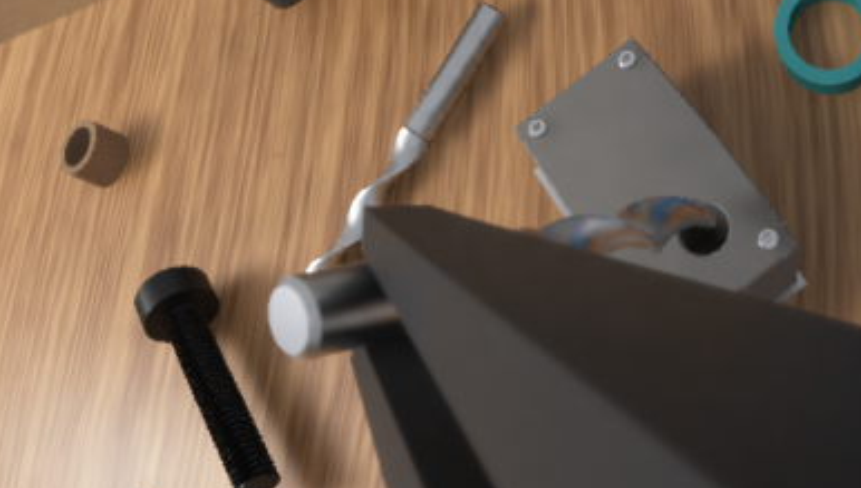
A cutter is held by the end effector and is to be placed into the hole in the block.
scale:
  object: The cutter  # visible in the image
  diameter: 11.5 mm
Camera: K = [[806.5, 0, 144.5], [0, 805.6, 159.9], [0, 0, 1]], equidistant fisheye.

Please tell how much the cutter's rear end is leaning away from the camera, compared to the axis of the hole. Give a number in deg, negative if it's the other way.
-21.3
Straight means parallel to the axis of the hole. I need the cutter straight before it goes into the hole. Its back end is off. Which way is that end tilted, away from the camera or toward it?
Toward the camera.
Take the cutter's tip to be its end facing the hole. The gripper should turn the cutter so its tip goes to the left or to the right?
So the tip goes to the left.
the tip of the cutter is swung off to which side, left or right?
right
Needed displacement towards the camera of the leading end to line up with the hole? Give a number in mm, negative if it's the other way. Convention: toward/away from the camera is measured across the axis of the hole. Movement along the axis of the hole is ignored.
0.7
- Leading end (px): [696, 212]
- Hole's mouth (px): [704, 228]
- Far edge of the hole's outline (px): [697, 204]
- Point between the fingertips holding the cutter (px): [385, 281]
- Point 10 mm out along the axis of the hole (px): [700, 212]
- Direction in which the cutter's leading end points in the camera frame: [0.91, -0.08, 0.41]
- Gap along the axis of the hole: 9.2 mm
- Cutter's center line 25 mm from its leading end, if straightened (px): [683, 166]
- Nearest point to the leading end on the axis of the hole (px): [700, 214]
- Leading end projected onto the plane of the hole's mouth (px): [699, 226]
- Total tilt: 34.5°
